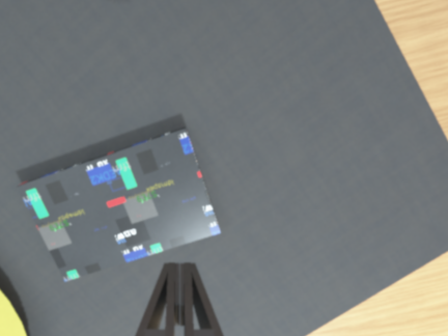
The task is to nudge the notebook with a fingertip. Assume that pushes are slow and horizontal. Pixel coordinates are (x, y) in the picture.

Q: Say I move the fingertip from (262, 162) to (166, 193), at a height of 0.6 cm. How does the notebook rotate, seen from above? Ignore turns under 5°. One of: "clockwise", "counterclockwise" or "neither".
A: neither
